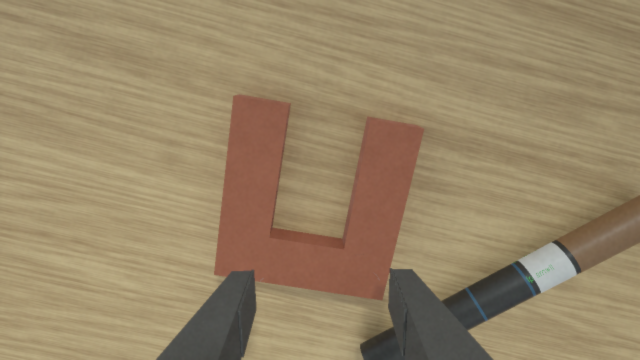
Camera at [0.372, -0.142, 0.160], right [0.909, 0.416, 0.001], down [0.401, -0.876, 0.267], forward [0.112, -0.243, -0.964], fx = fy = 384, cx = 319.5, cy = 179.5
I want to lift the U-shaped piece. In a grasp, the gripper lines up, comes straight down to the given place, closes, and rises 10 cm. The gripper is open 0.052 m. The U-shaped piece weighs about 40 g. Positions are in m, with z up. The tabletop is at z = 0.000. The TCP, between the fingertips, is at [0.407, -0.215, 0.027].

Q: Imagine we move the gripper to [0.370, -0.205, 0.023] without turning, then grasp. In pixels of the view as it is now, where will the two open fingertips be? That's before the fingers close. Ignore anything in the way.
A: [178, 227] and [313, 225]

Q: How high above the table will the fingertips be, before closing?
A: 0.023 m

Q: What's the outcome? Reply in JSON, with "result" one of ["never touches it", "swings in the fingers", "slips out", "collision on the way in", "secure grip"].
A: {"result": "never touches it"}

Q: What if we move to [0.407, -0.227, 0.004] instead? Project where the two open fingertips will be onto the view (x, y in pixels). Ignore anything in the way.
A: [253, 283] and [368, 282]

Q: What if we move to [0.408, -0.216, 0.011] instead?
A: [263, 272] and [383, 270]

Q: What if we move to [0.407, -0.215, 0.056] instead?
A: [240, 339] and [404, 337]
